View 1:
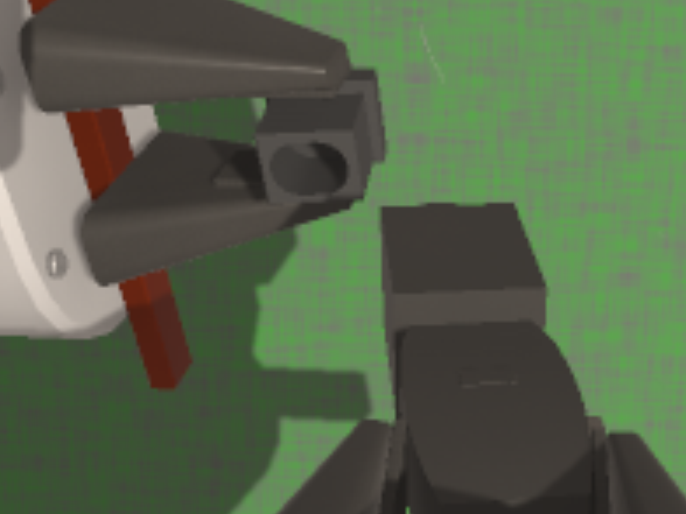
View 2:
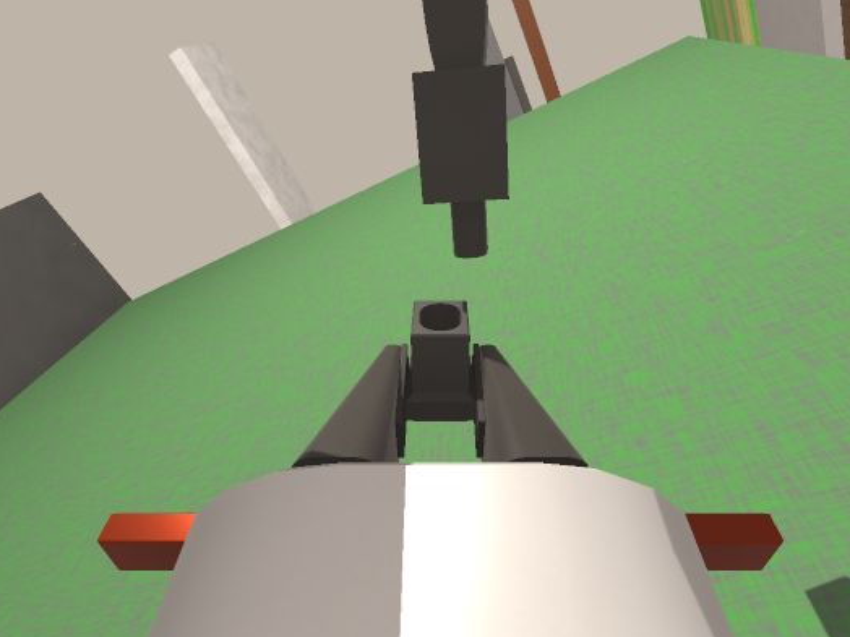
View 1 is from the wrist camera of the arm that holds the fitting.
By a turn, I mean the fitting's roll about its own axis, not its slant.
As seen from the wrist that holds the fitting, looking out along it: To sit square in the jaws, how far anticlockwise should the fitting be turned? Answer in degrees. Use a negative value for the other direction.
-0.5
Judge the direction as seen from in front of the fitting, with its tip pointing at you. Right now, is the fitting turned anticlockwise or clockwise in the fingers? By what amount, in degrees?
0.5° clockwise
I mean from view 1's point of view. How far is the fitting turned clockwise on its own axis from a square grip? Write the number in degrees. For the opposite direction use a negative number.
-0.5
